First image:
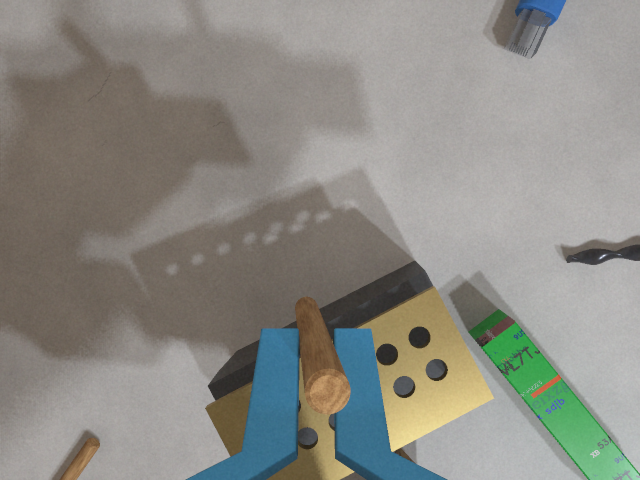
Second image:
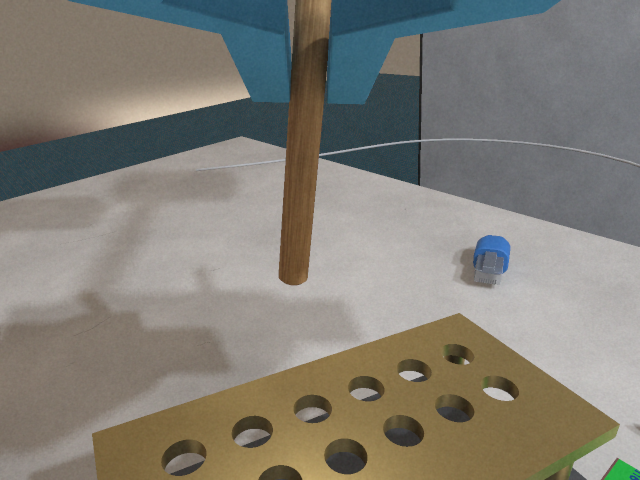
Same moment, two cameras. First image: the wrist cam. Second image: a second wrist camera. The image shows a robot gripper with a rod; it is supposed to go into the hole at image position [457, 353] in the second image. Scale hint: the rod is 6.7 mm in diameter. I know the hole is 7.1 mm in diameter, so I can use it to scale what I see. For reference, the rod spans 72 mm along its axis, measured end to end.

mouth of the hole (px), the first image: [419, 337]
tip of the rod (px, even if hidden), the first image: [306, 307]
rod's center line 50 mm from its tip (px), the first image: [317, 352]
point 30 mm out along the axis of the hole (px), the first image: [444, 362]
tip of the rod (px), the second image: [292, 279]
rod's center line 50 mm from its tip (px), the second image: [311, 44]
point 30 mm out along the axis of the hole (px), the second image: [478, 225]
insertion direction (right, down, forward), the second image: [-0.02, 0.92, 0.40]
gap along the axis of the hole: 11.4 mm
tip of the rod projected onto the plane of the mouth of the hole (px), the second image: [293, 321]
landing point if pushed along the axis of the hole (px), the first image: [307, 302]

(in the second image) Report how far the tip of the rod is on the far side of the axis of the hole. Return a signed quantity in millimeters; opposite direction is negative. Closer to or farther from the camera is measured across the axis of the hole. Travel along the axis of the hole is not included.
5.8

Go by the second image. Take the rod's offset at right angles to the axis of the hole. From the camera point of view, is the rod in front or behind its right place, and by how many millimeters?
Behind, 5.8 mm

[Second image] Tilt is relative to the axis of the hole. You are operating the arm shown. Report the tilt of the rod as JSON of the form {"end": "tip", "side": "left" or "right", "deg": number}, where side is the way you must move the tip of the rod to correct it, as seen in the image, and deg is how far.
{"end": "tip", "side": "right", "deg": 4}

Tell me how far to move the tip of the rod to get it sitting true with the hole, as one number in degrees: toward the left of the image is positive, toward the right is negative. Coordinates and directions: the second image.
-4°

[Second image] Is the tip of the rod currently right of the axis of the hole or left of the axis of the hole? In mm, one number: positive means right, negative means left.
-37.3

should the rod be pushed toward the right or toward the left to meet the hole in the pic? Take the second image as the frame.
toward the right

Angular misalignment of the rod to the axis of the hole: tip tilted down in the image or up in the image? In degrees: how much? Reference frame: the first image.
up, 1°

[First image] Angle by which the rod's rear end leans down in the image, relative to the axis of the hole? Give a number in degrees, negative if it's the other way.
1
